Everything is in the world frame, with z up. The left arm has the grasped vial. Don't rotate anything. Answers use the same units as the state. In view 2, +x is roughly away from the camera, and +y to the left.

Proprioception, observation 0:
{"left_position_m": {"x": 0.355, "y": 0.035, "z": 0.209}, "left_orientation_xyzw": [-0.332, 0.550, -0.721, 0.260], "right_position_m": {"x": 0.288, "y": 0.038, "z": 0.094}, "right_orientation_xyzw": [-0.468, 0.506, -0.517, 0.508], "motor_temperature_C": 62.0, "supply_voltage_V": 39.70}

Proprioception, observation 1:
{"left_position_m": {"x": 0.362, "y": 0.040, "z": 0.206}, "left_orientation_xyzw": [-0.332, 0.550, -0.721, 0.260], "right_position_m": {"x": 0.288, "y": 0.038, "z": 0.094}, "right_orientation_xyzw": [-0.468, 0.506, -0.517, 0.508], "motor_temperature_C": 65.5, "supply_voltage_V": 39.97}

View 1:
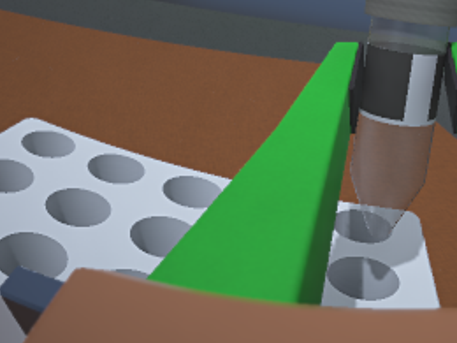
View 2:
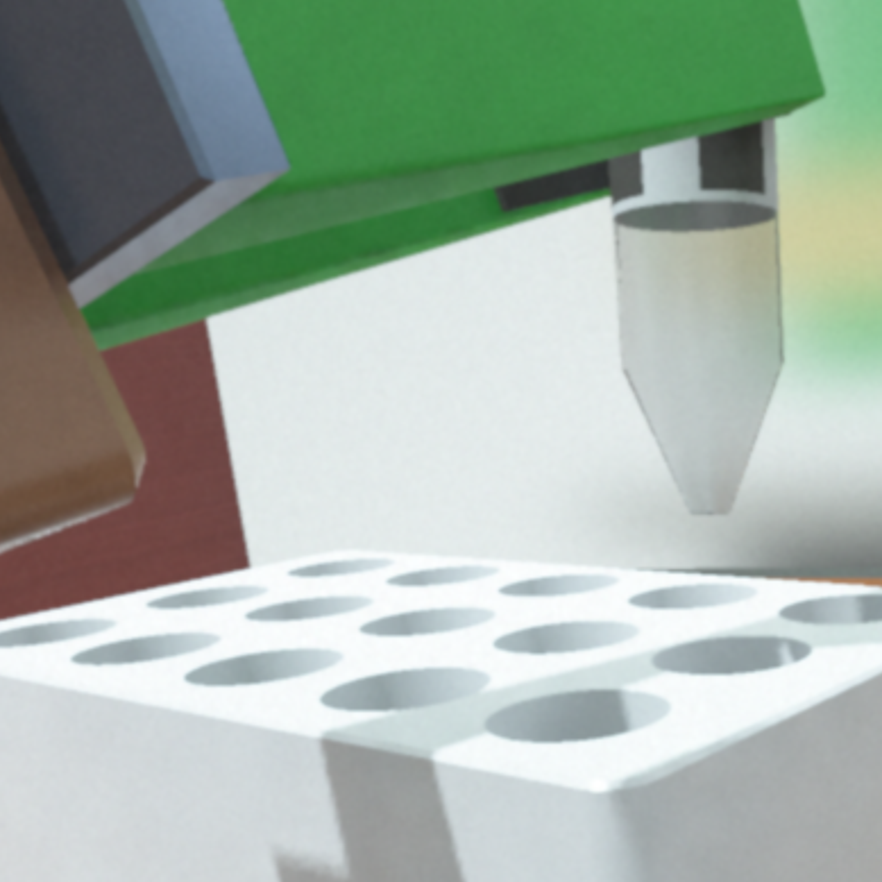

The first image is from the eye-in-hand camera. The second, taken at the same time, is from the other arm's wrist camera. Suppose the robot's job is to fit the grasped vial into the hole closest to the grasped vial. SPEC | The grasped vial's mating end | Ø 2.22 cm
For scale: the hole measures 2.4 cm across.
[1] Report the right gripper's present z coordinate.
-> 0.094 m
